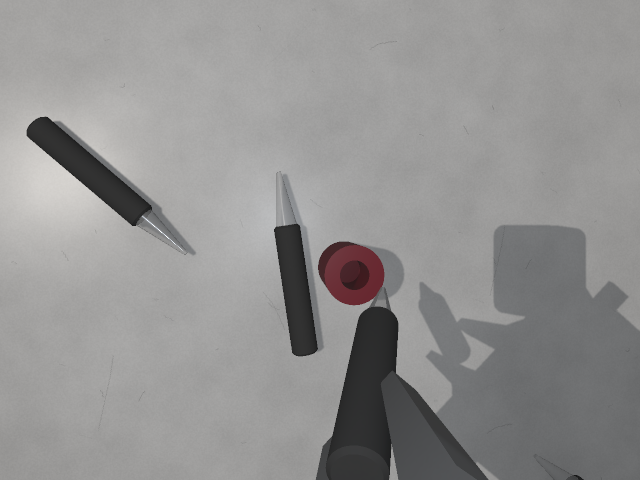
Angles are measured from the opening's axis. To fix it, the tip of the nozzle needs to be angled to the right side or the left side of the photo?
It needs to be angled to the left side.

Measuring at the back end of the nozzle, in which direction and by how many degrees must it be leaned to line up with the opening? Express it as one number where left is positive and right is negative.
-14°

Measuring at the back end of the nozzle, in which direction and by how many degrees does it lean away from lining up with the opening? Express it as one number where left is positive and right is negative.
+14°

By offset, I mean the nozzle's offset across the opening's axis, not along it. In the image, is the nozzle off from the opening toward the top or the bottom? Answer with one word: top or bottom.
bottom

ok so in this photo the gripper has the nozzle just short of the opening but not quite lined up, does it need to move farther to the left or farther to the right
farther to the left

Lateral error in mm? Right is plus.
5 mm

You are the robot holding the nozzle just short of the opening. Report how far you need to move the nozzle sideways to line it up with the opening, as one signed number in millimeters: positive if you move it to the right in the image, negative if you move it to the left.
-5 mm

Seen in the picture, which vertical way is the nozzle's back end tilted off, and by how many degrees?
Down, 16°
